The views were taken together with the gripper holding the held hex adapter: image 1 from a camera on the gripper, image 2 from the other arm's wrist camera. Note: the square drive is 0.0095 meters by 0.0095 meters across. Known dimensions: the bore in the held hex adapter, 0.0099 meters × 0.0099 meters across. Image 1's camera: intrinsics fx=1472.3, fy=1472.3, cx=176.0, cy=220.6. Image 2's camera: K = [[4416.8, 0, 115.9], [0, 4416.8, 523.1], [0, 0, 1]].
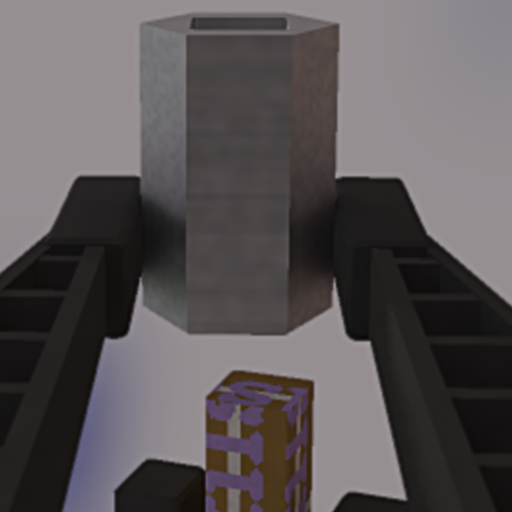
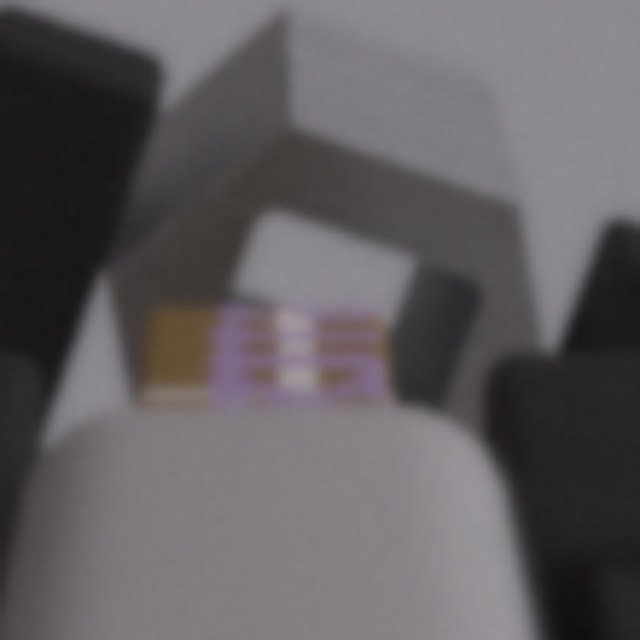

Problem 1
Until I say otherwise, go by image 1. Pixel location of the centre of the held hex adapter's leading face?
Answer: [237, 308]
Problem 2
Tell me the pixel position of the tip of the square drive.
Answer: [260, 389]
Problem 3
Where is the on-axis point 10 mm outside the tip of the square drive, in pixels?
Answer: [261, 301]
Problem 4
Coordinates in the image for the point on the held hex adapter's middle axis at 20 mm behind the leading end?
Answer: [238, 125]
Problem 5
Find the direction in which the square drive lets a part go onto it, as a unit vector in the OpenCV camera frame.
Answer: [0.00, 0.97, 0.26]
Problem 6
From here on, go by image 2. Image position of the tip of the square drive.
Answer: [263, 425]
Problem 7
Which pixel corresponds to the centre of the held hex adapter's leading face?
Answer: [335, 356]
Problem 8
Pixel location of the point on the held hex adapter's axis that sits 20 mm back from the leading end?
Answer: [328, 256]
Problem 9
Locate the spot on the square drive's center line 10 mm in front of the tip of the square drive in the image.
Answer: [263, 367]
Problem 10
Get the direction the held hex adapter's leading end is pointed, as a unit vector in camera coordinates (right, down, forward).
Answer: [-0.03, 0.27, -0.96]
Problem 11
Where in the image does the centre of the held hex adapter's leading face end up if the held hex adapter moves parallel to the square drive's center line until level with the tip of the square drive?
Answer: [338, 405]
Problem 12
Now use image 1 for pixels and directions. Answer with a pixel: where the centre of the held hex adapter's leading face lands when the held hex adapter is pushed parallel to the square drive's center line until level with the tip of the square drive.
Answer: [236, 383]
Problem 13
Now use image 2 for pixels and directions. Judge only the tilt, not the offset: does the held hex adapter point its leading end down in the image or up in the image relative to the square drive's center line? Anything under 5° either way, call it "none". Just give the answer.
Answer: none
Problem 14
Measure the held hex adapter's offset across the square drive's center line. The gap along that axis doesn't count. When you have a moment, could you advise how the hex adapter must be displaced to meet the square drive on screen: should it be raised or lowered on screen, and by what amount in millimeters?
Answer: Lowered, 0.8 mm
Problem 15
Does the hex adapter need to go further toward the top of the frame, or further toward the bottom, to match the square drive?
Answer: Further toward the bottom
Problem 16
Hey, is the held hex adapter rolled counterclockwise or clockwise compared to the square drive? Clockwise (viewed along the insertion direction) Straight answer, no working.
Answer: Counterclockwise
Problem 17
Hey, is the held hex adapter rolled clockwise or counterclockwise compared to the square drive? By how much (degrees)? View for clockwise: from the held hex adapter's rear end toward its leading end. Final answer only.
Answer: 20° counterclockwise
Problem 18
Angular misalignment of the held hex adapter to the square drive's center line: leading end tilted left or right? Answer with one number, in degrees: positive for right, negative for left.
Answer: 0
